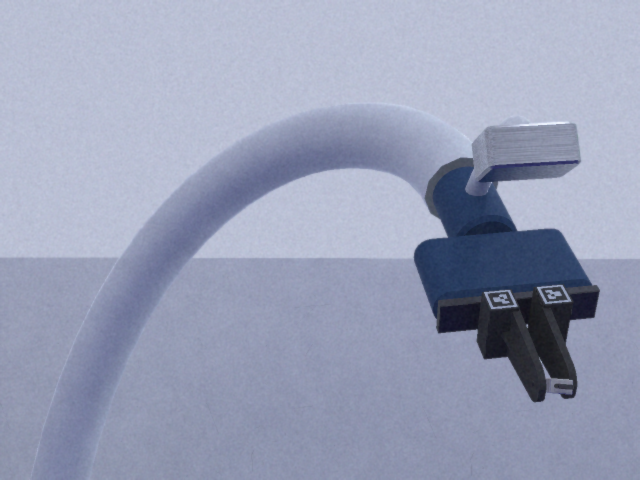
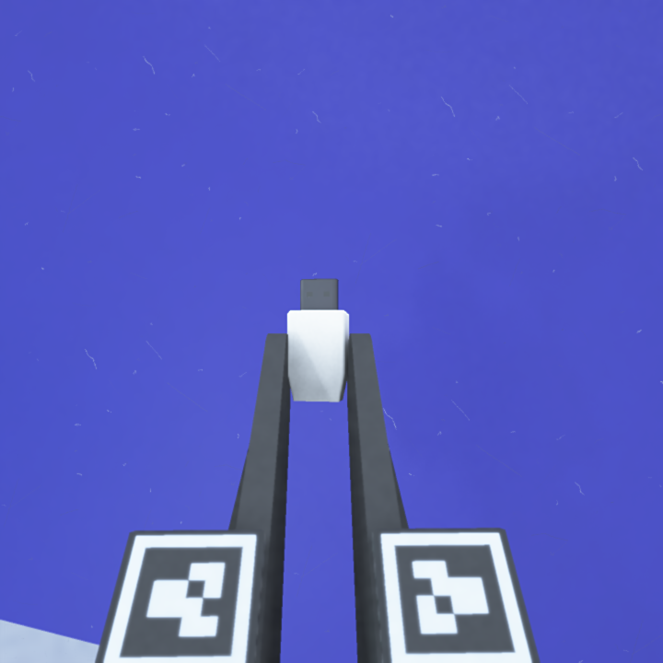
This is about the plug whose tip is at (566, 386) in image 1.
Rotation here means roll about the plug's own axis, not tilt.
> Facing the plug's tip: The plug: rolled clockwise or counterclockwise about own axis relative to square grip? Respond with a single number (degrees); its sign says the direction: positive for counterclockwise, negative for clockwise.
-11
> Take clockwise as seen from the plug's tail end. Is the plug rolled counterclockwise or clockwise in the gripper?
counterclockwise
